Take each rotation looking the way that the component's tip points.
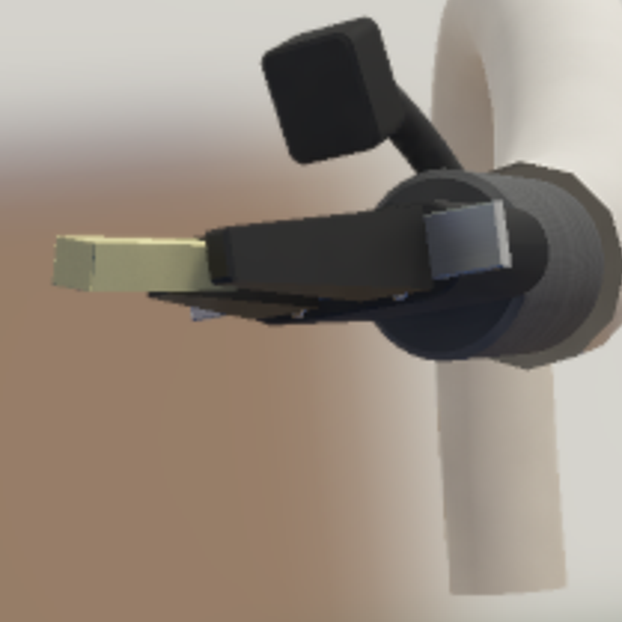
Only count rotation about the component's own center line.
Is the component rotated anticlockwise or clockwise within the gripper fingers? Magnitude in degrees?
anticlockwise, 17°
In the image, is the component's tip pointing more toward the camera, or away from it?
toward
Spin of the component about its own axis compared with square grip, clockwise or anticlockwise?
anticlockwise
